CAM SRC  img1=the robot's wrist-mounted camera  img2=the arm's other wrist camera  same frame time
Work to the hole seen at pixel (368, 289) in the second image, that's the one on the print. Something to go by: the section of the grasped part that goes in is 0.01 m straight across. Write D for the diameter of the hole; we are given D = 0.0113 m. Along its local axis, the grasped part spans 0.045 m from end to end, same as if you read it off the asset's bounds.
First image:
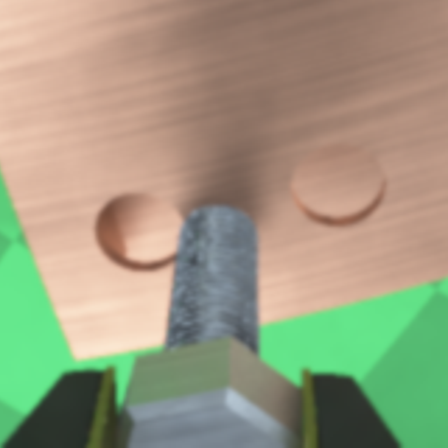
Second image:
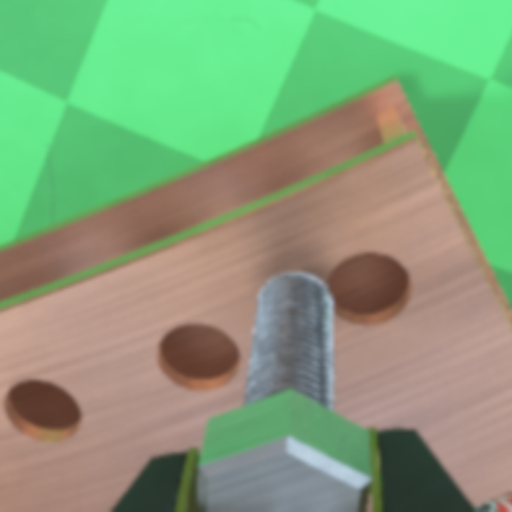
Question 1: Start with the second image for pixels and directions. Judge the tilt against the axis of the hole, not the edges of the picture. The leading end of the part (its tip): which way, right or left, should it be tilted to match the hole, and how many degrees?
Left, 2°
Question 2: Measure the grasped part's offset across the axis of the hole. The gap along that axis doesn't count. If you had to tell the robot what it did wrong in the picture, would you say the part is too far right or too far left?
I'd say it's too far left.
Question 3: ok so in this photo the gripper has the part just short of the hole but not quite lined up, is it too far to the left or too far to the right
too far to the left
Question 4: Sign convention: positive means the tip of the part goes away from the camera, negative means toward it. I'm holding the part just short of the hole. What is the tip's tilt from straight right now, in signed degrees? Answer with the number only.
2
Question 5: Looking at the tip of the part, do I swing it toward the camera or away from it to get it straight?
Toward
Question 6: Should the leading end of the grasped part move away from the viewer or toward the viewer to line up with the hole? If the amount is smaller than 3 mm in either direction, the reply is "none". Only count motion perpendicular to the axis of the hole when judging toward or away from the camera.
none
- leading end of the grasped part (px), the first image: [218, 237]
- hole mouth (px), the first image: [139, 233]
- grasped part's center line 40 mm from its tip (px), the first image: [206, 438]
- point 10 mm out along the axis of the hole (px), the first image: [128, 270]
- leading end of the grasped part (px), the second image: [295, 302]
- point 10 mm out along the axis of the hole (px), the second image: [374, 327]
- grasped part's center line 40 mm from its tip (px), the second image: [283, 487]
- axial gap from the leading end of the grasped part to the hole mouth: 0.4 mm
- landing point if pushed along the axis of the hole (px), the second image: [295, 301]
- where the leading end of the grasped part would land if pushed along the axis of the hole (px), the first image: [218, 235]
